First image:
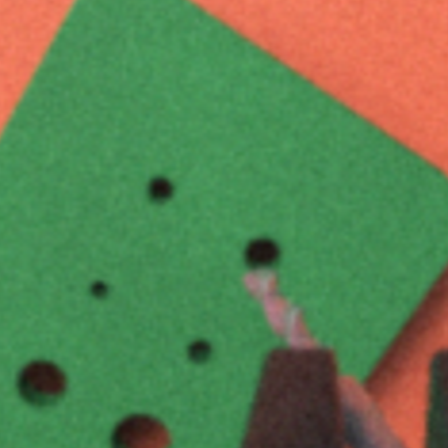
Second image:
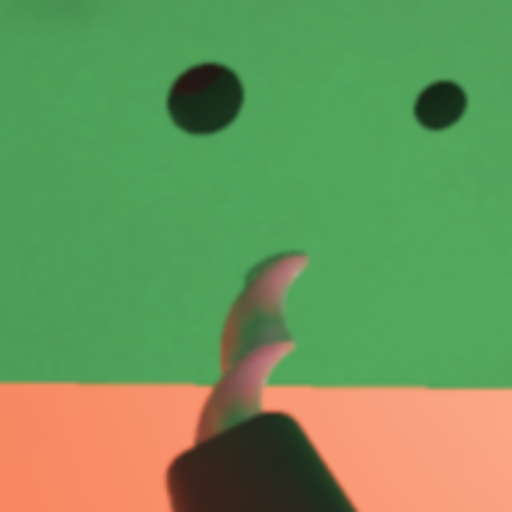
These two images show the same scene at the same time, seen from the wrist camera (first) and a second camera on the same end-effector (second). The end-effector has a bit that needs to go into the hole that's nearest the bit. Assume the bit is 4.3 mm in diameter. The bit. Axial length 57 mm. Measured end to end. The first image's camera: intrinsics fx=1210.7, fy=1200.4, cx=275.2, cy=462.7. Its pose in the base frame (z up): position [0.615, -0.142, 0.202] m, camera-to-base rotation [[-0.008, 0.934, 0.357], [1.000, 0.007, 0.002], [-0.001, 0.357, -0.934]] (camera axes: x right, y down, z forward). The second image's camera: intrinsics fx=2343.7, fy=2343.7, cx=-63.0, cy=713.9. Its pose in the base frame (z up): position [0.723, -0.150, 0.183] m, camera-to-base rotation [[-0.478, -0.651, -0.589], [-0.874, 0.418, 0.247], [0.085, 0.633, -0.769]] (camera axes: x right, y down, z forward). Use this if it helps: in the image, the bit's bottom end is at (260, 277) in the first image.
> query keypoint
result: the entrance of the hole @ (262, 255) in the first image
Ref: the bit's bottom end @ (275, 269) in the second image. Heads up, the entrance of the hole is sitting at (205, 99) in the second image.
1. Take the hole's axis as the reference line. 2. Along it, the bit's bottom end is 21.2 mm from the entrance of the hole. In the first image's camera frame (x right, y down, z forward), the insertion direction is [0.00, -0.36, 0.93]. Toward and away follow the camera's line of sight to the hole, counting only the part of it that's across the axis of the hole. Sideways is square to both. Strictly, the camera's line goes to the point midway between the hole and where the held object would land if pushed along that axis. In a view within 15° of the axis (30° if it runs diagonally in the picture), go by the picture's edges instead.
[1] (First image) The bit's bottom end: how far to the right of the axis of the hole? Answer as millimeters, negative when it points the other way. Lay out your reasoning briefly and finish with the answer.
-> Leading end at (260, 277), hole at (262, 255)
Gap along the axis ≈ 21.2 mm
Pushed straight in, it lands at (262, 244)
Its miss has a component of 0.2 px to the right
Scale that way ≈ 7.3 px/mm
Offset = 0.2 / 7.3 = 0.0 mm
So: 0.0
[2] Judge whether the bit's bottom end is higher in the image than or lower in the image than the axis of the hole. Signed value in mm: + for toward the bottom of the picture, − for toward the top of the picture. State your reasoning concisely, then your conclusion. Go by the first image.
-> Leading end at (260, 277), hole at (262, 255)
Gap along the axis ≈ 21.2 mm
Pushed straight in, it lands at (262, 244)
Its miss has a component of 11.1 px toward the top of the picture
Scale that way ≈ 7.22 px/mm
Offset = 11.1 / 7.22 = 1.5 mm
So: -1.5
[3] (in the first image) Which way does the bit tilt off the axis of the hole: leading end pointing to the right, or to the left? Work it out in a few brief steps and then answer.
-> Leading end at (260, 277)
30 mm back along its center line: (335, 386)
If it were straight, that would be at (257, 342)
The difference has a component of 79.1 px to the right
At about 10.14 px/mm, that's 79.1 / 10.14 = 7.8 mm
Its rear end leans asin(7.8 / 30) = 15° that way, so its leading end points to the left
So: left
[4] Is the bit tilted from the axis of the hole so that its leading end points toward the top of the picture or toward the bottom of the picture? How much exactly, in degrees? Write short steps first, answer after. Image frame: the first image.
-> Leading end at (260, 277)
30 mm back along its center line: (335, 386)
If it were straight, that would be at (257, 342)
The difference has a component of 47.9 px toward the bottom of the picture
At about 9.69 px/mm, that's 47.9 / 9.69 = 4.9 mm
Its rear end leans asin(4.9 / 30) = 9° that way, so its leading end points toward the top of the picture
So: 9° up
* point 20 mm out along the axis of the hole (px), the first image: (260, 287)
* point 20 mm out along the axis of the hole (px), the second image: (262, 240)
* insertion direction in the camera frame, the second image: [-0.09, -0.63, 0.77]
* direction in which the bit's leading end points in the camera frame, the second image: [0.22, -0.61, 0.76]
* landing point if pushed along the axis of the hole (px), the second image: (214, 117)
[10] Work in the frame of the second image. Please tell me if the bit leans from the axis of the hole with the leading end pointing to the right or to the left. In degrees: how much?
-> 16° right
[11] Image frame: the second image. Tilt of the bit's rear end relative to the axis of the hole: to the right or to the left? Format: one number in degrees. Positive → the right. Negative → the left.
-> -16
